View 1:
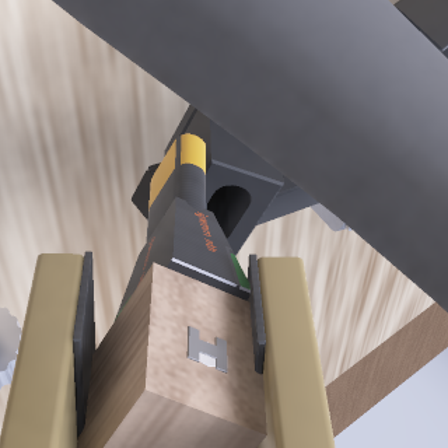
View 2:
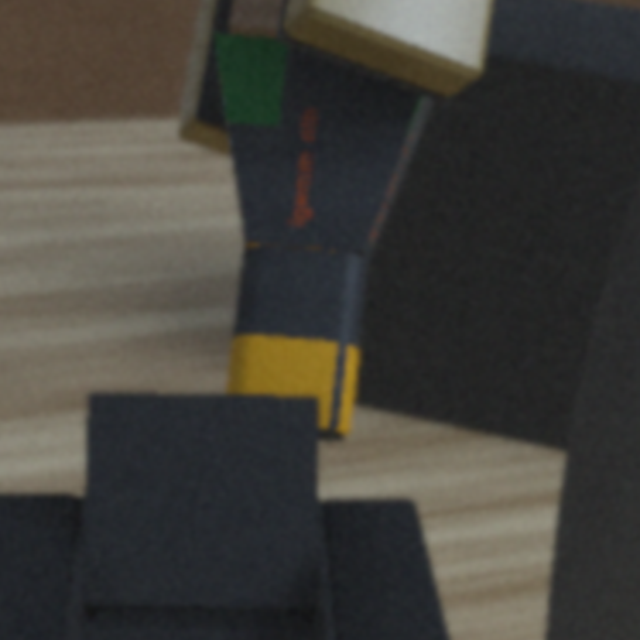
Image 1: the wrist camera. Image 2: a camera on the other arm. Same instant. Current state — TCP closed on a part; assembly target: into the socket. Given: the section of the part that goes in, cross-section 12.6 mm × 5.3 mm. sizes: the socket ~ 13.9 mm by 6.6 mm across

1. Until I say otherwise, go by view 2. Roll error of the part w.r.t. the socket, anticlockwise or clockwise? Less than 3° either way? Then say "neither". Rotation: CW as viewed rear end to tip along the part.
Clockwise
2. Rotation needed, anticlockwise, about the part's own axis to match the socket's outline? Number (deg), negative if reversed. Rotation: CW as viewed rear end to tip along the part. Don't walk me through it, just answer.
+4
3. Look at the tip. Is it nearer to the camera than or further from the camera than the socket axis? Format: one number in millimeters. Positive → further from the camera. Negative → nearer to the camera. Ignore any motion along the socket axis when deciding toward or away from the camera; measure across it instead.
+12
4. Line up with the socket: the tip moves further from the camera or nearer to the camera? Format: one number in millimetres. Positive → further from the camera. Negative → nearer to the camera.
-12
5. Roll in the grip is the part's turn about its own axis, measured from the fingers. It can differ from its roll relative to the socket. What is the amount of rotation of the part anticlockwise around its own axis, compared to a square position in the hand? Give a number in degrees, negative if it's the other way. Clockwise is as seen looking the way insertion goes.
-27
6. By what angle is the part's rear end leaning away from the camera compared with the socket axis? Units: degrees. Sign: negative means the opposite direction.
+4
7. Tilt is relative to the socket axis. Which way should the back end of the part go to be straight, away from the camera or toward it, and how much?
Toward the camera, 4 degrees.
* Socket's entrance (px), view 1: x=221, y=214
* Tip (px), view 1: x=178, y=163
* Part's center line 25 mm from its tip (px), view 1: x=174, y=264
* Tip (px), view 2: x=285, y=431
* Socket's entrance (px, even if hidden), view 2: x=202, y=409
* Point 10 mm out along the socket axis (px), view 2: x=204, y=304
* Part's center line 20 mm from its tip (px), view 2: x=306, y=240
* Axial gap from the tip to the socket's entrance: 1 mm
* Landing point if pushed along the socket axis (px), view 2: x=285, y=438
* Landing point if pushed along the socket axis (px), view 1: x=178, y=160
